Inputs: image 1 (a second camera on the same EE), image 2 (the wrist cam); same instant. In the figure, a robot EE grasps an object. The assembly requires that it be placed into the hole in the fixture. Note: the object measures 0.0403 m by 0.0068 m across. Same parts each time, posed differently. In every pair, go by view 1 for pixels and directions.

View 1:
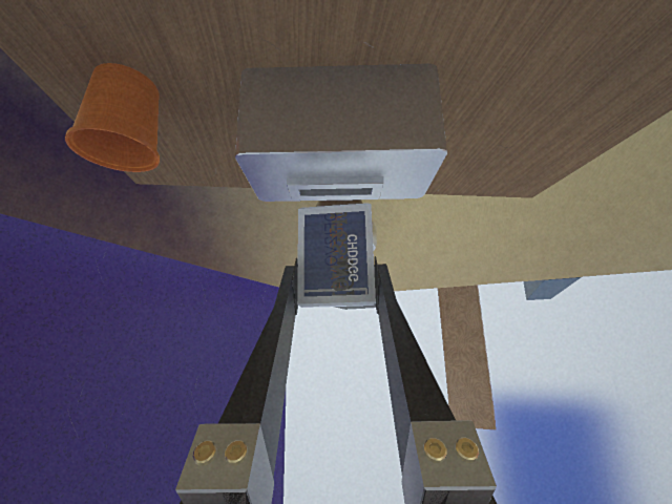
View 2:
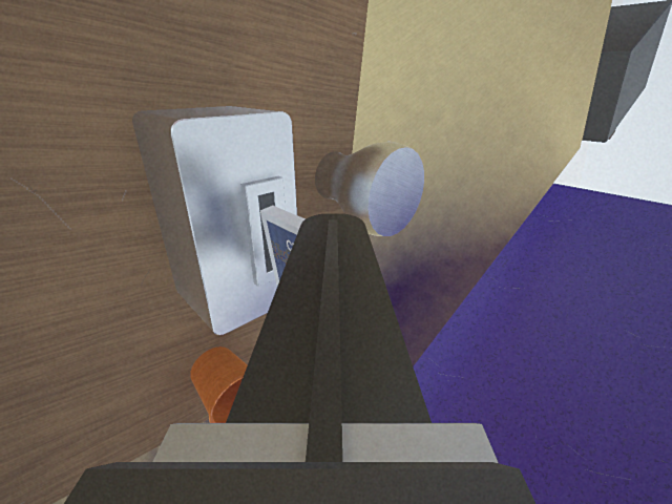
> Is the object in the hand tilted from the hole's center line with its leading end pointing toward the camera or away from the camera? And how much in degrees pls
0 degrees

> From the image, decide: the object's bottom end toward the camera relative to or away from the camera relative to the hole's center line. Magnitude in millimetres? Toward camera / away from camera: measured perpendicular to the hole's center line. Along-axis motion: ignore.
toward, 6.2 mm

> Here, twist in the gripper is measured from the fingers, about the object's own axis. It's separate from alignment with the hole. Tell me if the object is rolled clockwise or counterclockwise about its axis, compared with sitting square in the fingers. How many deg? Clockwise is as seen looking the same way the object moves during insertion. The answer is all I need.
counterclockwise, 6 degrees

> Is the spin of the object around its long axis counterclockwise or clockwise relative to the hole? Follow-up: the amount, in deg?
counterclockwise, 6 degrees
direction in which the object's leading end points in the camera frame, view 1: [-0.02, -0.96, 0.26]
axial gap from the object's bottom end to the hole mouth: 11.9 mm

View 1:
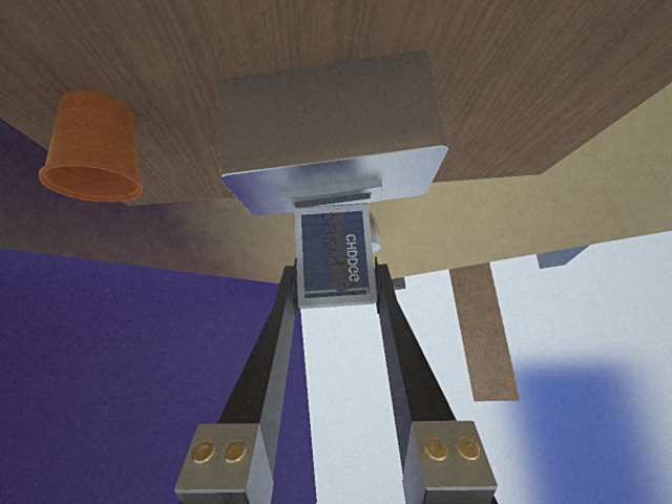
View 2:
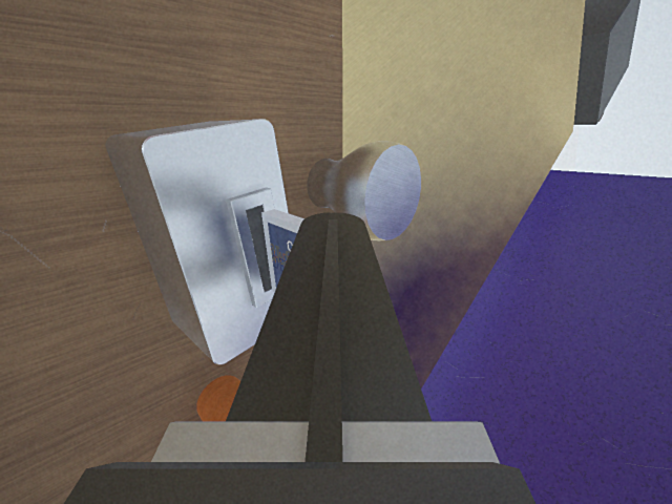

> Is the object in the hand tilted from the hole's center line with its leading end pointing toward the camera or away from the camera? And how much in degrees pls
0 degrees

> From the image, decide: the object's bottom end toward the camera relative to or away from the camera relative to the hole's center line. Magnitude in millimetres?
away, 2.7 mm

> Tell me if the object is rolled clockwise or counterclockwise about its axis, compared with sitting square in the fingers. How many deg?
0 degrees

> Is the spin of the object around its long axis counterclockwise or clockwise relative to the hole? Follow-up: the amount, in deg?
clockwise, 3 degrees
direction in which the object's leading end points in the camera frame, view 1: [-0.07, -0.97, 0.23]
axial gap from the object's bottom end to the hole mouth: 2.3 mm

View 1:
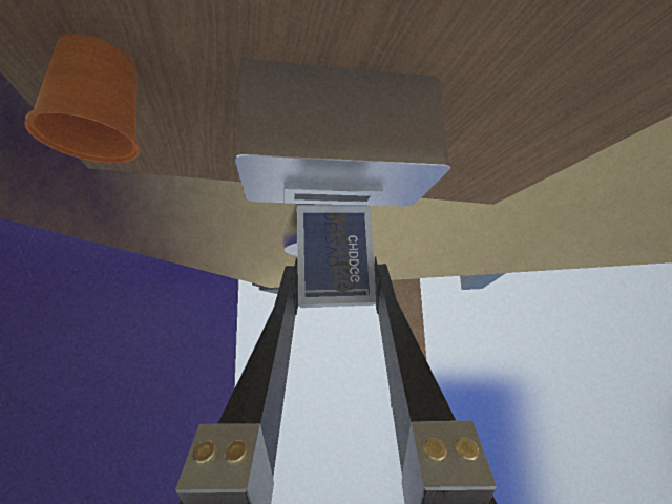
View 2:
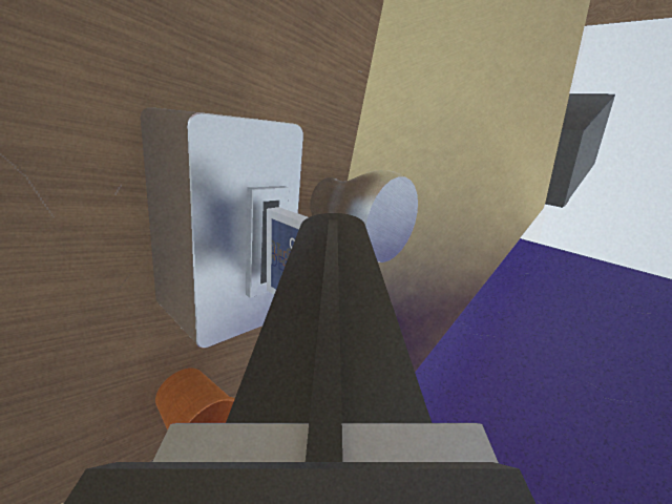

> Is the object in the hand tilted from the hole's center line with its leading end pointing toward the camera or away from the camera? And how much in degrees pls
0 degrees

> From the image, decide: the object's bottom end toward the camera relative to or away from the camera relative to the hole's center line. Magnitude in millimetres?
toward, 3.9 mm

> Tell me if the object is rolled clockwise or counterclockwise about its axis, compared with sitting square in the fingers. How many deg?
clockwise, 8 degrees

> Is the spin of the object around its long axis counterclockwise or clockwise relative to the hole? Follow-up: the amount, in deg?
counterclockwise, 2 degrees
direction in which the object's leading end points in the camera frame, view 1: [-0.04, -0.97, 0.22]
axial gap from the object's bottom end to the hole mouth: 6.5 mm

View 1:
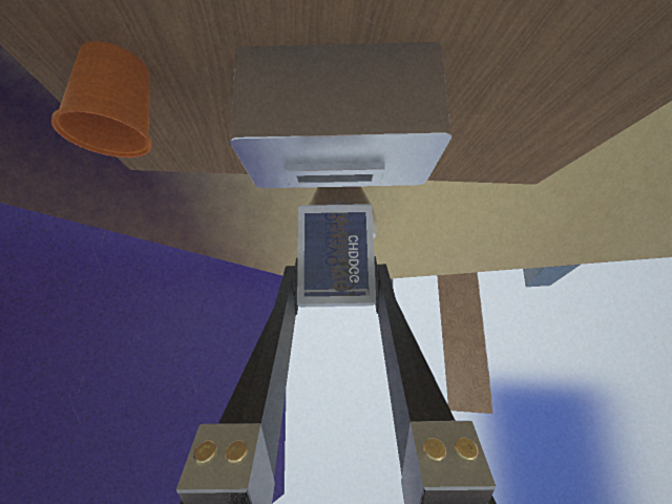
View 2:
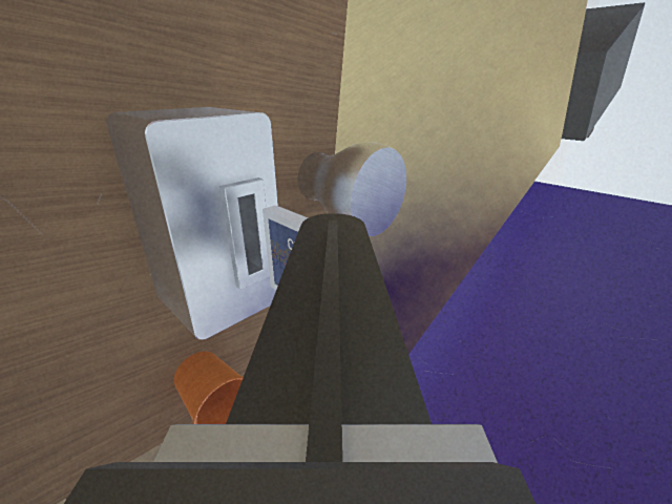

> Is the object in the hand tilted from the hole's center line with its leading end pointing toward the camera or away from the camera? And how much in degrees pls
0 degrees

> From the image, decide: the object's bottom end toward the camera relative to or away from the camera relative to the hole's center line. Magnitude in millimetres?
0.0 mm

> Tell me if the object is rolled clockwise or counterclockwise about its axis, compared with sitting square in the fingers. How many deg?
0 degrees

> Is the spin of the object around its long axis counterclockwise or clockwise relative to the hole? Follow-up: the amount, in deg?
0 degrees
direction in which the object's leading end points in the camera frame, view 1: [-0.02, -0.97, 0.23]
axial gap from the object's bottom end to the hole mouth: 16.6 mm

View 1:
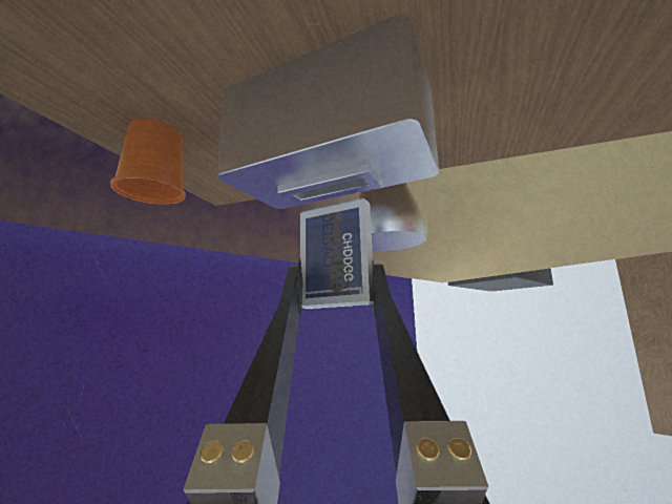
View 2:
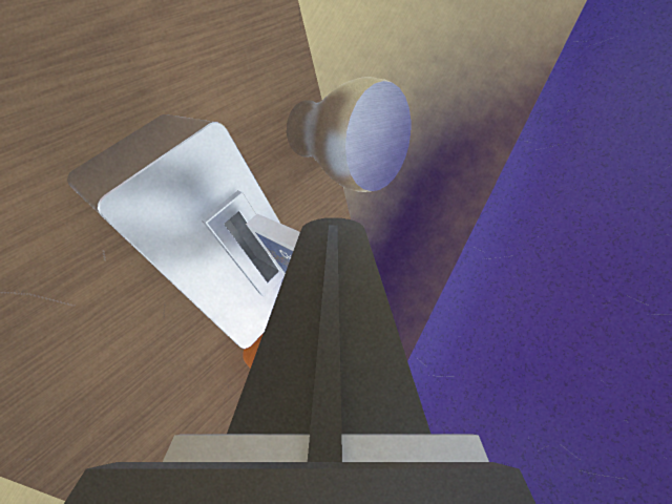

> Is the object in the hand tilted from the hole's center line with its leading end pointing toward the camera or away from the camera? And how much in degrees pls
0 degrees

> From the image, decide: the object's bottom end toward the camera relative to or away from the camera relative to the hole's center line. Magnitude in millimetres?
away, 4.4 mm

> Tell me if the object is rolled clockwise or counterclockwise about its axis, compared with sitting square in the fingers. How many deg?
counterclockwise, 28 degrees

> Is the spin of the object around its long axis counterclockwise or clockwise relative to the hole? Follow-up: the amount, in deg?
counterclockwise, 2 degrees
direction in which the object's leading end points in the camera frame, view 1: [-0.03, -0.97, 0.23]
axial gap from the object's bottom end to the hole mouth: 7.9 mm

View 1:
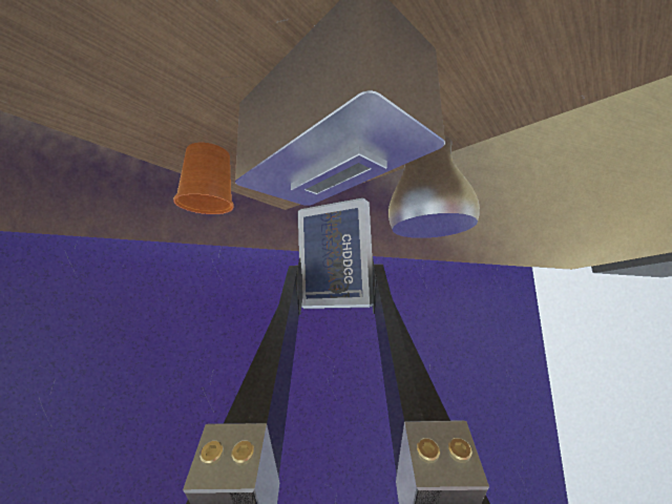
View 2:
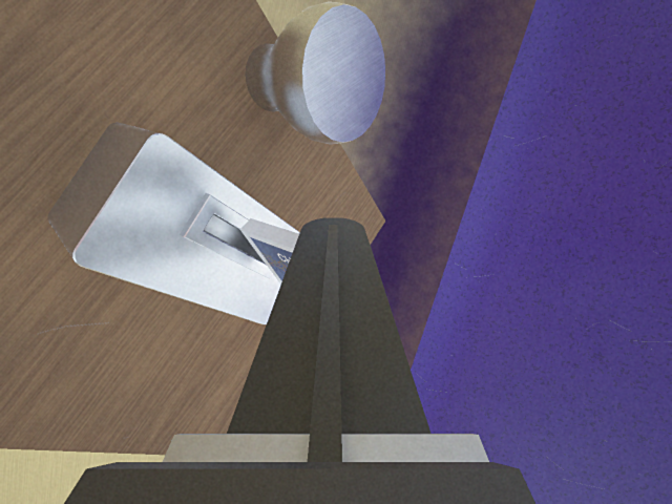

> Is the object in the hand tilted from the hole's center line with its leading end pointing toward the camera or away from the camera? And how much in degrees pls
toward, 6 degrees

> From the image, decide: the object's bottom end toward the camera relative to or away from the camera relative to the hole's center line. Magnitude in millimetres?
away, 2.8 mm

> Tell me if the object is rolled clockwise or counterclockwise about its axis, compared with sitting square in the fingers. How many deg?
counterclockwise, 27 degrees

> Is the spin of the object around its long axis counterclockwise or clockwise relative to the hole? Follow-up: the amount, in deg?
clockwise, 19 degrees
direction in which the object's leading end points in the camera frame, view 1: [-0.04, -0.99, 0.12]
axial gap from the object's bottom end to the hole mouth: 13.1 mm
